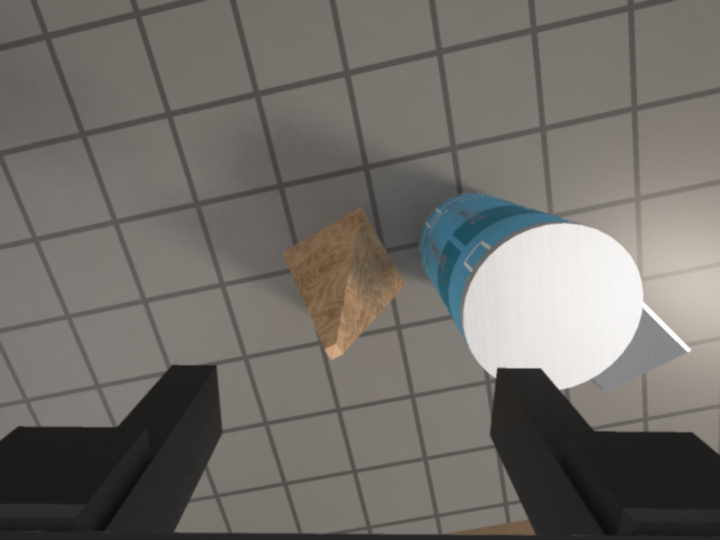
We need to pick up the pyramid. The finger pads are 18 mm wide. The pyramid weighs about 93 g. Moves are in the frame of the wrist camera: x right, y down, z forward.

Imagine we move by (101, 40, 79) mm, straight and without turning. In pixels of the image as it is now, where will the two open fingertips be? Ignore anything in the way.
(521, 434) and (671, 435)

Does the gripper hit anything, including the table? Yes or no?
No

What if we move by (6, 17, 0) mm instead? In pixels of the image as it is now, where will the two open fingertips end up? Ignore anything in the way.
(248, 467) and (517, 469)

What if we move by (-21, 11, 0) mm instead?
(134, 440) and (403, 443)

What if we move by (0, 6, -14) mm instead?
(199, 442) and (511, 445)

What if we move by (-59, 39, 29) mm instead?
(63, 495) and (271, 496)
